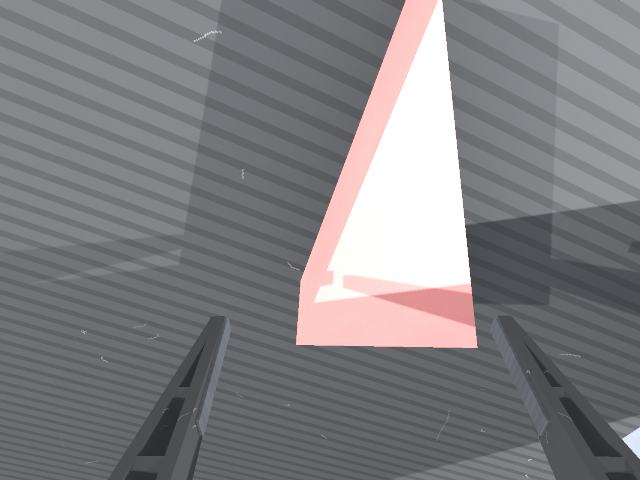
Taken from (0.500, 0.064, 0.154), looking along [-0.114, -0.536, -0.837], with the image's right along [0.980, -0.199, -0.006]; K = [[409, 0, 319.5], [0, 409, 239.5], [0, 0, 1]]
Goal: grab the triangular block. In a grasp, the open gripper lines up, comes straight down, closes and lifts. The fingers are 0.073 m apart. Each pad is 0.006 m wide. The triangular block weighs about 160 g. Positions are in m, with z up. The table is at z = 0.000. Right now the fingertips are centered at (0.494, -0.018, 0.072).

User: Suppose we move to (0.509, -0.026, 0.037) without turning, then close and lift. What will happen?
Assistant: It's held firmly, and lifts cleanly.

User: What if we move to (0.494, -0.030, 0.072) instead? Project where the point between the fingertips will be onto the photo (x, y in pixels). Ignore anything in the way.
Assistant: (366, 351)

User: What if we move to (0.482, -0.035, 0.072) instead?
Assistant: (326, 369)
